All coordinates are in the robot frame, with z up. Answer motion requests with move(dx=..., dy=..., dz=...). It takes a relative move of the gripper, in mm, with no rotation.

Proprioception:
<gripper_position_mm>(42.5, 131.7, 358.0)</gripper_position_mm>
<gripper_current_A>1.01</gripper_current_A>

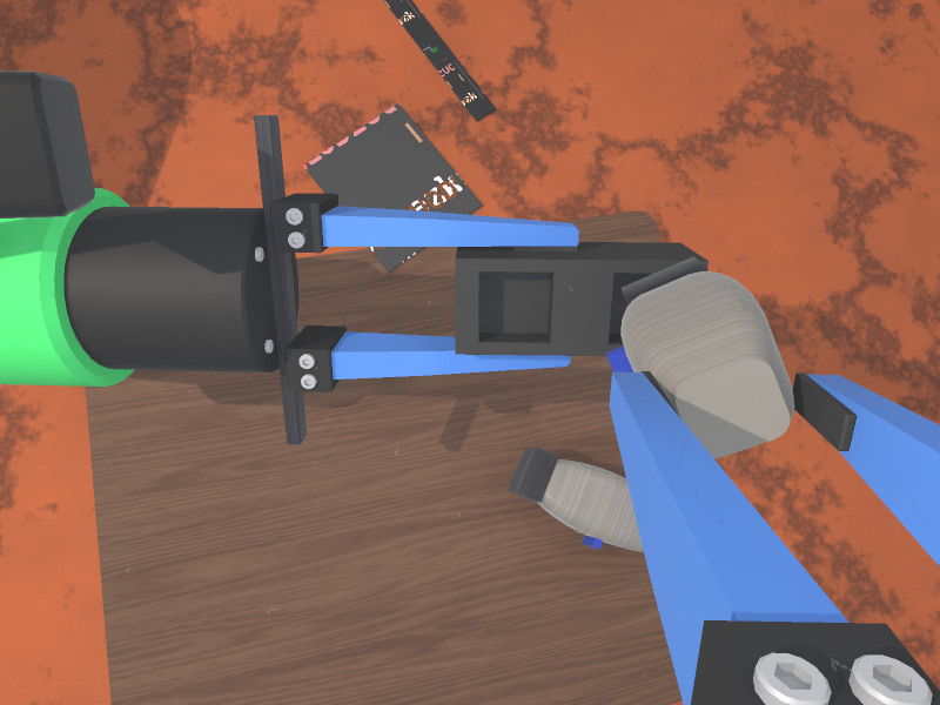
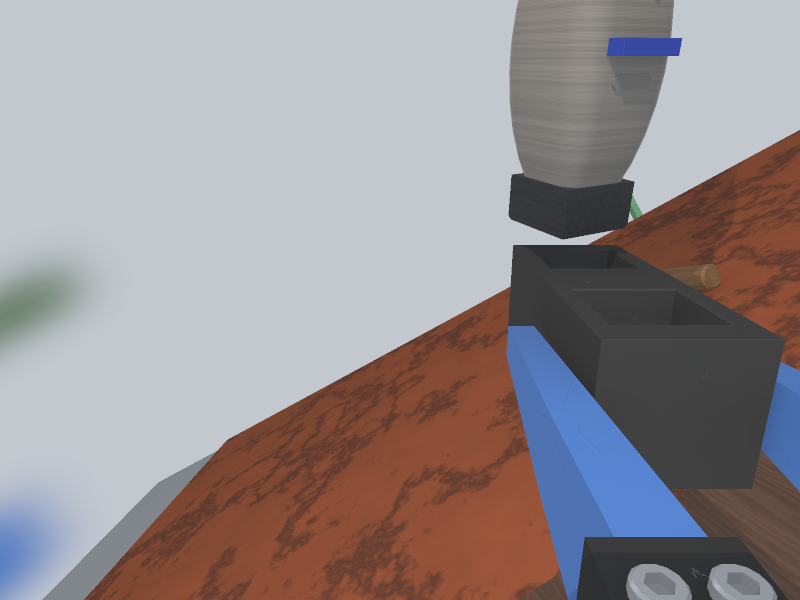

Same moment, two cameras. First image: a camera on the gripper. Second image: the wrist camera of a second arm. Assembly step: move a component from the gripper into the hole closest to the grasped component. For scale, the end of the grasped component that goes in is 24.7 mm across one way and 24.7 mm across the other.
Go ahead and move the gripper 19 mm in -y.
move(dx=0.0, dy=-19.0, dz=0.0)
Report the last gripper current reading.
1.01 A
